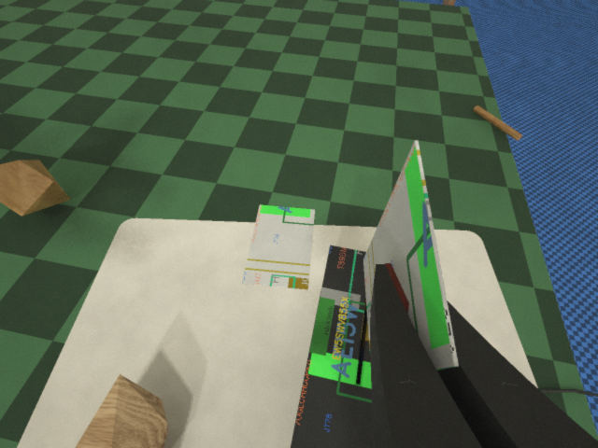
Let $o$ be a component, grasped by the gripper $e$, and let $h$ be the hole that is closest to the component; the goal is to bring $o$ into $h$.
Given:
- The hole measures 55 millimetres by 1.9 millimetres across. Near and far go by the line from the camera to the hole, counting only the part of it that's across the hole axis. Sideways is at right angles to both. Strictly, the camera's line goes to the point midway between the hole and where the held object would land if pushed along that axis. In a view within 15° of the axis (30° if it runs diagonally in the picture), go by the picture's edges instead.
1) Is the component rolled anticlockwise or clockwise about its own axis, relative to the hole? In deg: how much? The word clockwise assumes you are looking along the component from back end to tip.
anticlockwise, 11.2 degrees
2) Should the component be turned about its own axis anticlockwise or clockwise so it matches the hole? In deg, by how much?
clockwise, 11.2 degrees
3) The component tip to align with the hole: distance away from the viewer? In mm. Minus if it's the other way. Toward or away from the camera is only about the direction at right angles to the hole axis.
-0.3
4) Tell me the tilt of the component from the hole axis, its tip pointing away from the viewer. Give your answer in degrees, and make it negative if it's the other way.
3.6
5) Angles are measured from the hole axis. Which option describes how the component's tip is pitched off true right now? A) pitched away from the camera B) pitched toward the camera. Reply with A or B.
A
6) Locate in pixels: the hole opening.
[365, 320]
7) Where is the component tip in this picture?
[368, 315]
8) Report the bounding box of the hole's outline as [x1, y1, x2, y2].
[356, 268, 373, 383]
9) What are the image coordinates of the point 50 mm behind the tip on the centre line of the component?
[394, 282]
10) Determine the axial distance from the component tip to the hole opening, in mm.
7.2 mm
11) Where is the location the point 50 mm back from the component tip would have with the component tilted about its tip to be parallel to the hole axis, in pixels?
[394, 272]
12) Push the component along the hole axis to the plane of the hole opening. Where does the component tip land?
[365, 320]
